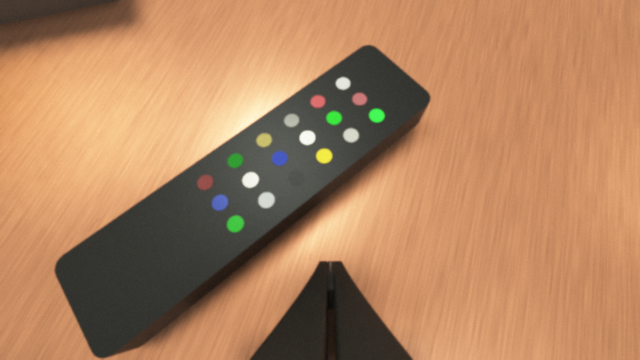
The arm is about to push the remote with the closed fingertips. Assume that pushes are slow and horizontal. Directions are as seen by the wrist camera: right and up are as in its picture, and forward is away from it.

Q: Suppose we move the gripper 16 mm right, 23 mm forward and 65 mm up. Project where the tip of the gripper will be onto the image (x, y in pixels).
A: (360, 130)

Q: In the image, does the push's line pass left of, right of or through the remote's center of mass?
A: Right of it

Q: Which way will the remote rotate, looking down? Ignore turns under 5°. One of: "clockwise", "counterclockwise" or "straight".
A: counterclockwise
